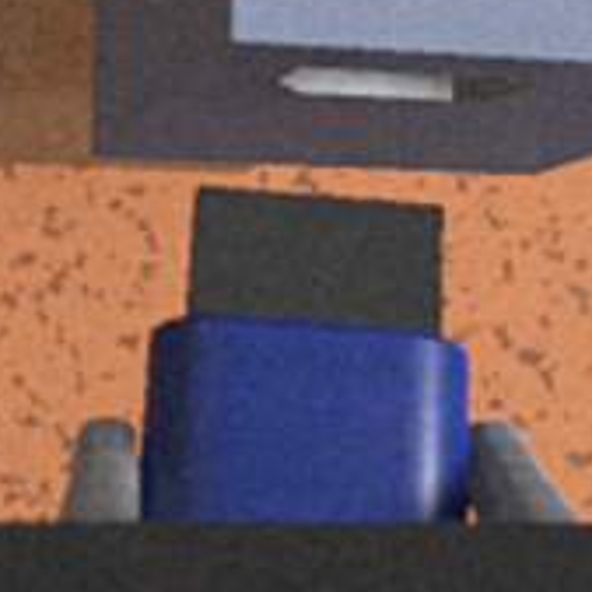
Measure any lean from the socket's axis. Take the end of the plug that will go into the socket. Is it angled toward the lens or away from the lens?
Away from the lens
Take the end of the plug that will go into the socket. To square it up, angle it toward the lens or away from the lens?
Toward the lens
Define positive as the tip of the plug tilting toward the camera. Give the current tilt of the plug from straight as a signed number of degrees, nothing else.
-8
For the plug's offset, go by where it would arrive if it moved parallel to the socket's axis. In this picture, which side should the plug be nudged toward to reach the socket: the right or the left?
It should be nudged toward the right.
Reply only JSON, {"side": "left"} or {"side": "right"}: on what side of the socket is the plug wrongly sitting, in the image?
{"side": "left"}
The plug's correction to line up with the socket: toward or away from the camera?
Away
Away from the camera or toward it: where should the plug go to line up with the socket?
Away from it
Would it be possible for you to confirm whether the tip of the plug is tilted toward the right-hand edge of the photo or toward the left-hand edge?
It is tilted toward the right-hand edge.
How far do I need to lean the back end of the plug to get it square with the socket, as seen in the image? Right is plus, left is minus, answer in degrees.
3°
